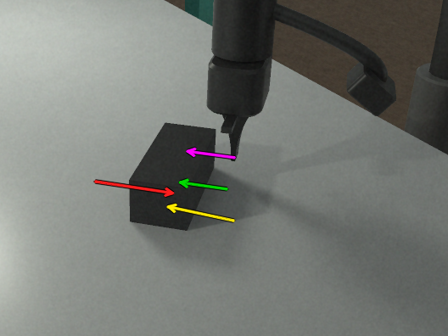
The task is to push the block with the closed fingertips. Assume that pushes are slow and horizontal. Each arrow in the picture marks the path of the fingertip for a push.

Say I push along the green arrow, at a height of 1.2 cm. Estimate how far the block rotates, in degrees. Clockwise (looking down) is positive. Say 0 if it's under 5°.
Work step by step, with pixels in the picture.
The push goes from [226, 189] to [180, 182].
In the picture, it goes mostly left.
The center of mass is at [175, 172]. Projected to the push's height, it's at [175, 181].
The push's line passes through the center of mass.
Pushing left, through the center of mass, slides it with almost no turn.
Answer: 0
